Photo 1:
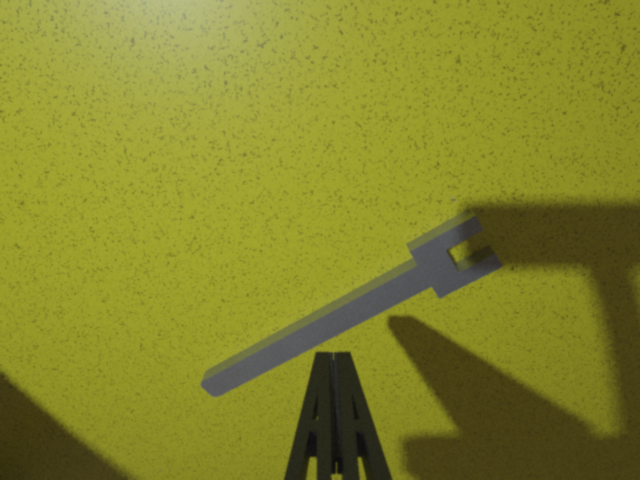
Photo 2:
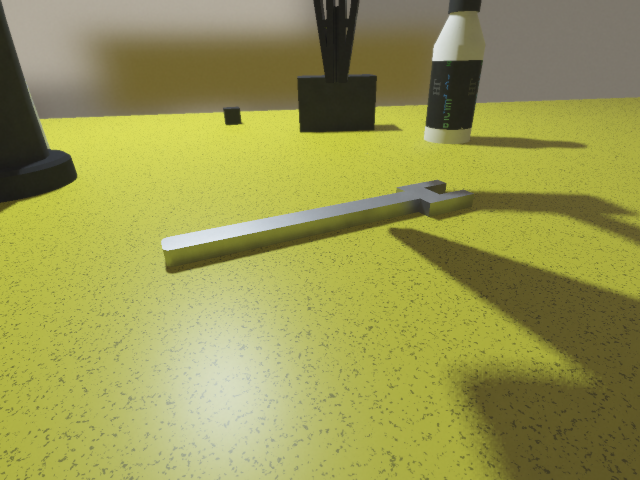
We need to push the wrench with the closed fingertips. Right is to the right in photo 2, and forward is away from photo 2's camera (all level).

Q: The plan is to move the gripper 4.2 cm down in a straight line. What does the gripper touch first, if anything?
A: Nothing
